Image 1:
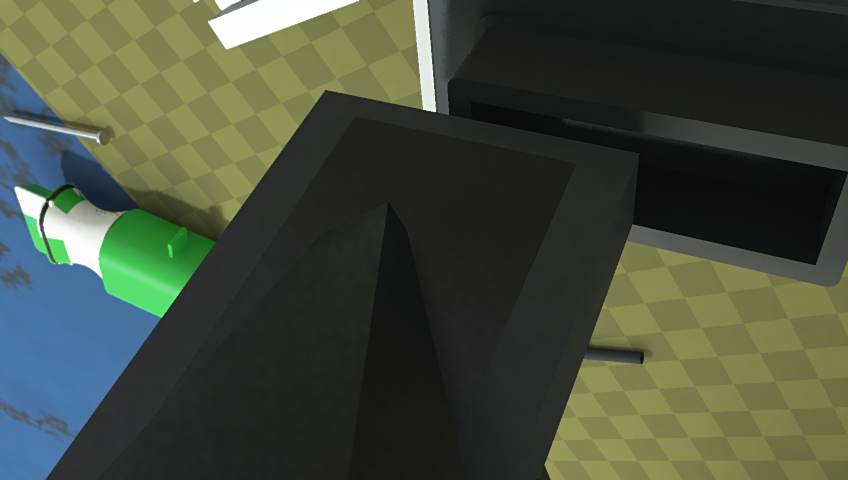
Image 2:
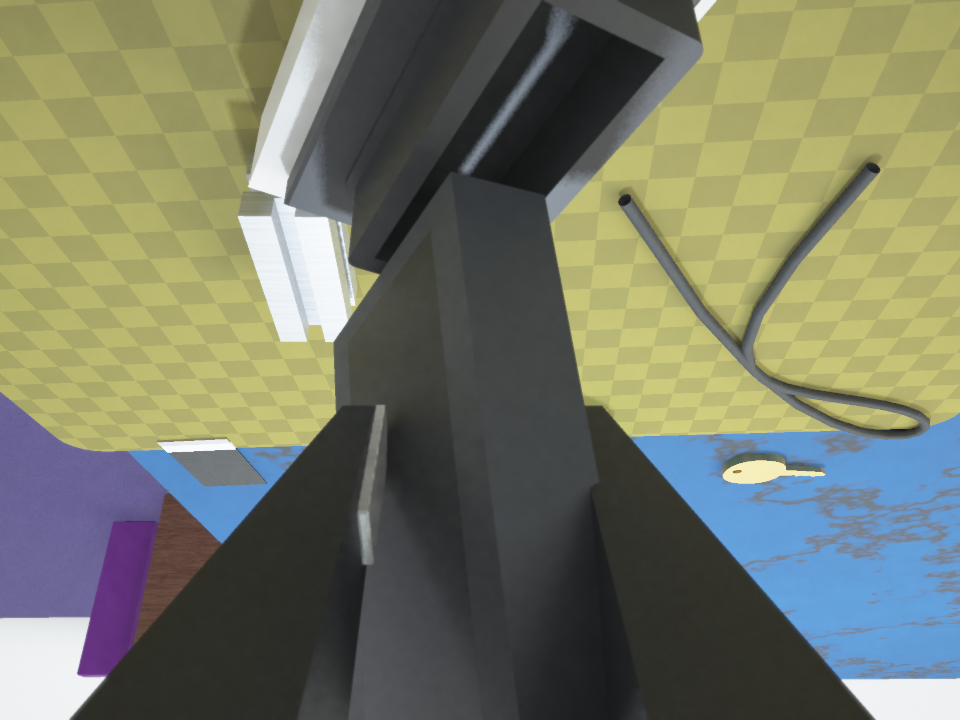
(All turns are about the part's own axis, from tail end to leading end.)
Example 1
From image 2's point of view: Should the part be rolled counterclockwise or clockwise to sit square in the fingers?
counterclockwise
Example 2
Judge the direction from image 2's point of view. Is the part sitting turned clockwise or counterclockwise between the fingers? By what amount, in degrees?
clockwise, 27.2 deg
